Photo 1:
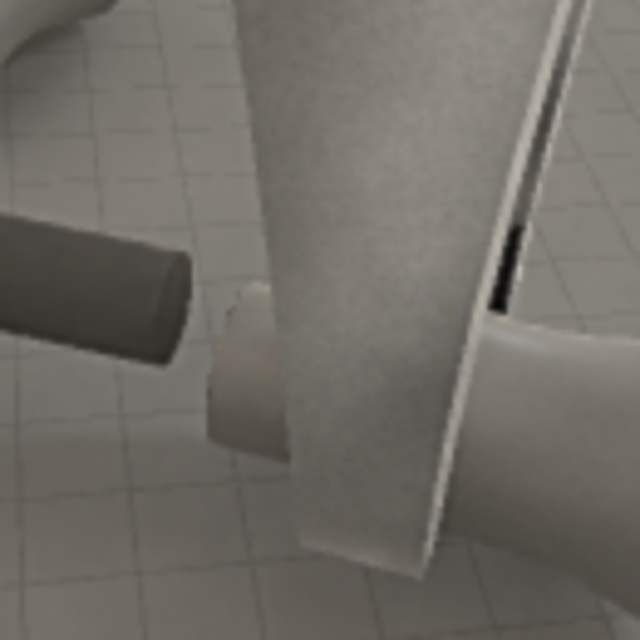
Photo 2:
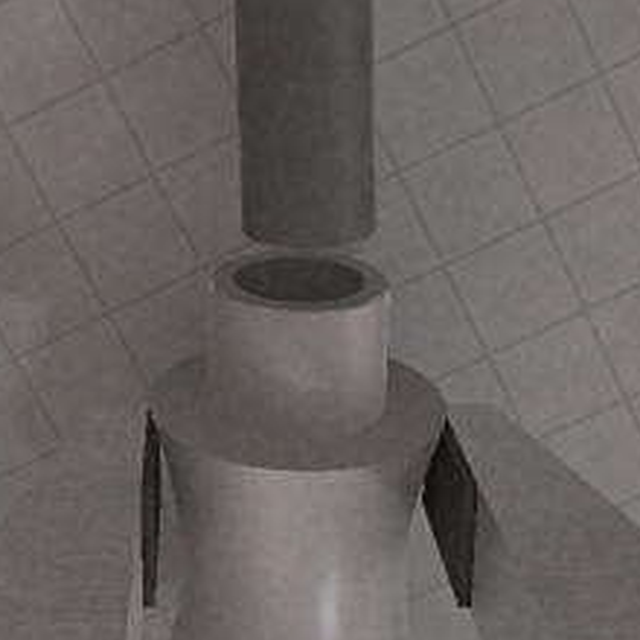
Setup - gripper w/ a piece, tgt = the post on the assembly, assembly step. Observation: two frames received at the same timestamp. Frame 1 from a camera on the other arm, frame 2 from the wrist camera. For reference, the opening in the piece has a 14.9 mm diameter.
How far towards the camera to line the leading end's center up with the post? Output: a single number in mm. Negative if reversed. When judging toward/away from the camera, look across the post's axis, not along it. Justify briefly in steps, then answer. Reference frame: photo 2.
Photo 2: leading end at [298, 278], post at [308, 227]
Photo 1: leading end at [233, 364], post at [173, 309]
Let g be the gap along the axis, d the offset away from photo 2's camera, and s the offset to the right in photo 2
s ≈ -1.3 mm
In photo 2 it looks 5.8 mm out along the axis: 0.96 g - 0.3 d = 5.8
In photo 1 it looks 4.9 mm across the axis (down is positive): 0.69 d - 0.72 s = 4.9
Solving: g = 7.8 mm, d = 5.7 mm
So: 5.7
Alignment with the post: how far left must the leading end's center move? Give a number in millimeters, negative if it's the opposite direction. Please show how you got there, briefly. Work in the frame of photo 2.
Leading end at [298, 278], post at [308, 227]
Gap along the axis ≈ 7.8 mm
Pushed straight on, it lands at [296, 212]
Its miss has a component of 11.7 px left
Scale that way ≈ 9.18 px/mm
Offset = 11.7 / 9.18 = 1.3 mm
So: -1.3
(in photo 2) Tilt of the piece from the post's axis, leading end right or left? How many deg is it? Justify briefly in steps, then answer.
Leading end at [298, 278]
30 mm back along its center line: [293, 519]
If it were straight, that would be at [304, 520]
The difference has a component of 11.2 px left
At about 8.46 px/mm, that's 11.2 / 8.46 = 1.3 mm
Its back end leans asin(1.3 / 30) = 2° that way, so its leading end points right
So: 2° right
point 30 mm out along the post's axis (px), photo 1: [417, 362]
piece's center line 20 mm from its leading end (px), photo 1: [391, 405]
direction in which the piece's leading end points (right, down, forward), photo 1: [-0.96, -0.25, 0.15]
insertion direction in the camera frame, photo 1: [-0.97, -0.22, 0.12]
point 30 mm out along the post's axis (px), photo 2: [315, 484]
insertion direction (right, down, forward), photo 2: [-0.04, -0.98, -0.22]
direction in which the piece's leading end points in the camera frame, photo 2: [0.00, -0.98, -0.22]
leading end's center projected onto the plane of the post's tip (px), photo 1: [172, 350]
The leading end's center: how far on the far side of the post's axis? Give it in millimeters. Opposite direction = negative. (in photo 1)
3.3
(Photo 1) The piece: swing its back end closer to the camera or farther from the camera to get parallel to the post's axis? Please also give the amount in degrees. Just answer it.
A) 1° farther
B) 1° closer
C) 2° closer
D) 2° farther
D
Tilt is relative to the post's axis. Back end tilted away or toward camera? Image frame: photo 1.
toward
